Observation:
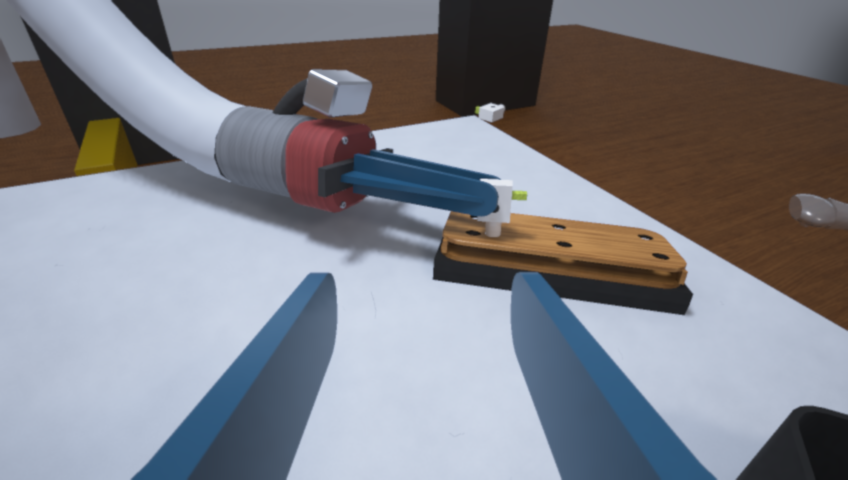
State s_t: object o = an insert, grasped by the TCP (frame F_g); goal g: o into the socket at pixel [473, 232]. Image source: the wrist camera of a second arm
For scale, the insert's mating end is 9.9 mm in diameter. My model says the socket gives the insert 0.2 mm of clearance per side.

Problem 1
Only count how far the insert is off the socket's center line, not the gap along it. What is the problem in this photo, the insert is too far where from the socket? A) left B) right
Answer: B
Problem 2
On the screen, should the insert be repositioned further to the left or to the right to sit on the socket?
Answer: It should be repositioned further to the left.
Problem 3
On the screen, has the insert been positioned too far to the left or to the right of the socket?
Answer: It has been positioned too far to the right.
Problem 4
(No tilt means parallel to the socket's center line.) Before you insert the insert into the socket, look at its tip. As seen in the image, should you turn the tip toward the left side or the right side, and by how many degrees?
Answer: The left side, 4 degrees
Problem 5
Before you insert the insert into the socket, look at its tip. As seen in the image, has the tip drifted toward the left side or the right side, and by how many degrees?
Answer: The right side, 4 degrees
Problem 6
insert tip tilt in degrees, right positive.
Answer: 4
